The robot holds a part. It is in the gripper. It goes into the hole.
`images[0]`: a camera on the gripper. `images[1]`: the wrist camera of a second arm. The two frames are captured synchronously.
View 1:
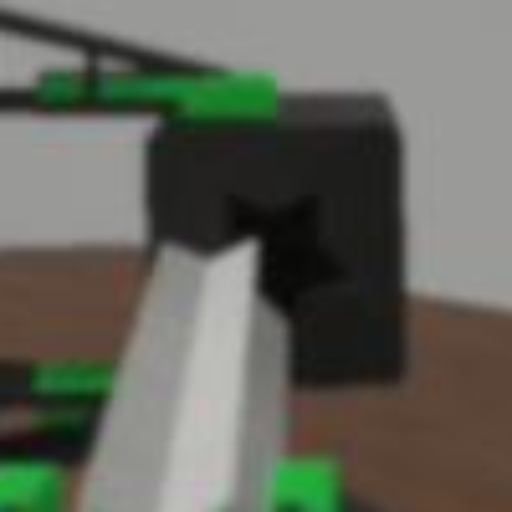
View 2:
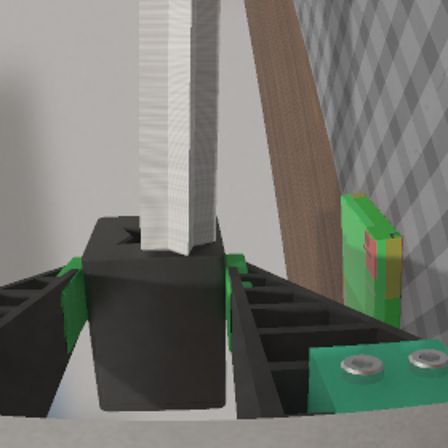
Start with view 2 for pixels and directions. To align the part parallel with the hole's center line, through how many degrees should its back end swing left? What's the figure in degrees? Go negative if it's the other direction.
+2.1
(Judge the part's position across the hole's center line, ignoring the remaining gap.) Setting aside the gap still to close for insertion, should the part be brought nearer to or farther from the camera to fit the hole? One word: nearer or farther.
farther
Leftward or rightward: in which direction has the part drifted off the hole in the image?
Rightward
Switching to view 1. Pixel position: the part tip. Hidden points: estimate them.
(211, 302)
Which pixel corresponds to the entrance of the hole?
(276, 259)
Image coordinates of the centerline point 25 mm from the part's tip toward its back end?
(203, 351)
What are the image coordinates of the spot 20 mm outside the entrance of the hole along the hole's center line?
(272, 288)
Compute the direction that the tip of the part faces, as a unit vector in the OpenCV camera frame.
[-0.03, -0.24, 0.97]
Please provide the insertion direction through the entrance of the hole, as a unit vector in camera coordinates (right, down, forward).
[-0.02, -0.21, 0.98]
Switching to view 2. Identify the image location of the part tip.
(175, 243)
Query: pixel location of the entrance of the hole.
(154, 234)
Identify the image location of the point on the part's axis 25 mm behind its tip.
(175, 149)
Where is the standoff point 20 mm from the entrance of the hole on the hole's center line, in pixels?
(151, 164)
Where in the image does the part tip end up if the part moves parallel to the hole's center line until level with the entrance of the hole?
(175, 245)
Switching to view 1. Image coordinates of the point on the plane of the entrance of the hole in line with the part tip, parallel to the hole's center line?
(212, 301)
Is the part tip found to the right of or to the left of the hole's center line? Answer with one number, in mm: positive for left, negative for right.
+9
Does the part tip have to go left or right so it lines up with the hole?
right
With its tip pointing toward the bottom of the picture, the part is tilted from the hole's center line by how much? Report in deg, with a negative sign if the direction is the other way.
-2.1
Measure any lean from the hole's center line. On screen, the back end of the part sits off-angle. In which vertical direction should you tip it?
Up
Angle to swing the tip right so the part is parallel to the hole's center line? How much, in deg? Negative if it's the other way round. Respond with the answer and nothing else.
+0.8
